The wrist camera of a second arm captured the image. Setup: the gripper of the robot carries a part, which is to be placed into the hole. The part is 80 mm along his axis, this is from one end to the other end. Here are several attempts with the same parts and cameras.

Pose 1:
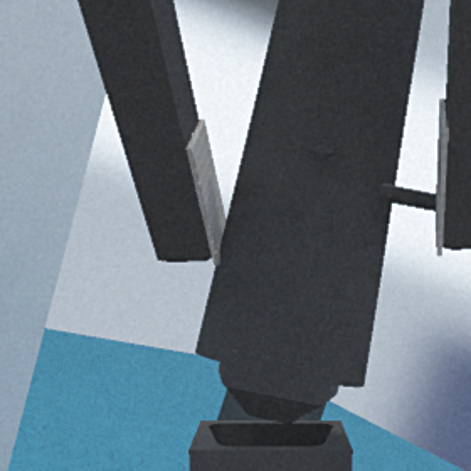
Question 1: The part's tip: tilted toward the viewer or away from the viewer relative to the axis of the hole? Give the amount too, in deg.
Away, 1°
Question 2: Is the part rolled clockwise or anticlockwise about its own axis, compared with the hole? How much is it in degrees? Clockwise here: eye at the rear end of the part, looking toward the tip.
Clockwise, 4°
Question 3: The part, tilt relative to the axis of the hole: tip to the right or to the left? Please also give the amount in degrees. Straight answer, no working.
Left, 11°
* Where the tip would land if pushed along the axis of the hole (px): (270, 433)
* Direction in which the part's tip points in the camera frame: [-0.19, 0.96, 0.23]

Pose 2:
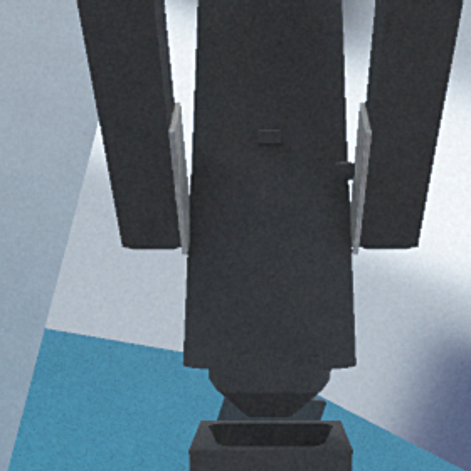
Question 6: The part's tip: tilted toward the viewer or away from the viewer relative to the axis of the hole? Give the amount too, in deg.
0°
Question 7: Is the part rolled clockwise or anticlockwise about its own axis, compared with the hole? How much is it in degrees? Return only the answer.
0°
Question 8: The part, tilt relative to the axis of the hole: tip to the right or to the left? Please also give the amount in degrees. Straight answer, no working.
0°
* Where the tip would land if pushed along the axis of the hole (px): (269, 434)
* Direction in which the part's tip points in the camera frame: [0.00, 0.97, 0.22]

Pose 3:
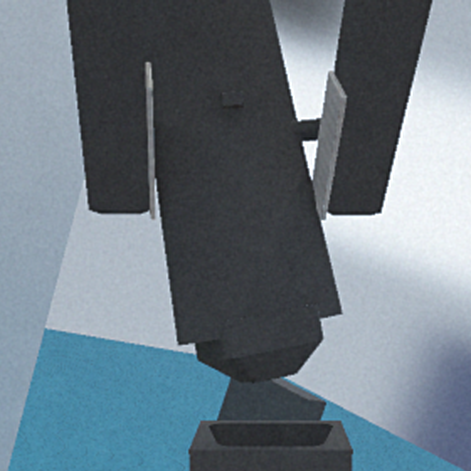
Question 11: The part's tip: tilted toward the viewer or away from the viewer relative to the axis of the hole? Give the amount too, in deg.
Toward, 4°
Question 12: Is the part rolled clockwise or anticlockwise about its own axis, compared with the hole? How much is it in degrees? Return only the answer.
Anticlockwise, 18°
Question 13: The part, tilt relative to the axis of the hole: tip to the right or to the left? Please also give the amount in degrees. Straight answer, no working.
Right, 10°
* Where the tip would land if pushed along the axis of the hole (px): (271, 433)
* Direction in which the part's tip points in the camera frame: [0.18, 0.97, 0.14]

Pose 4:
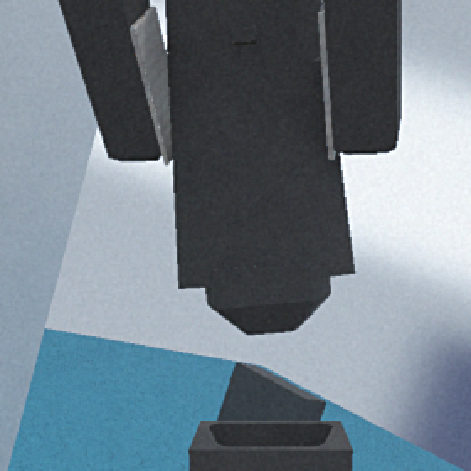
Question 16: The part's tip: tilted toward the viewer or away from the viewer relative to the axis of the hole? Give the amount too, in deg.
0°
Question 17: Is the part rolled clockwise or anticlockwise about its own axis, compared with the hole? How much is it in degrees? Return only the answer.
Clockwise, 1°
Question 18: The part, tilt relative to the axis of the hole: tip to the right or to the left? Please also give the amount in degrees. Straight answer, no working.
Right, 5°
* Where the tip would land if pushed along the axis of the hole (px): (270, 434)
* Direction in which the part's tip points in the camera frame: [0.09, 0.97, 0.22]
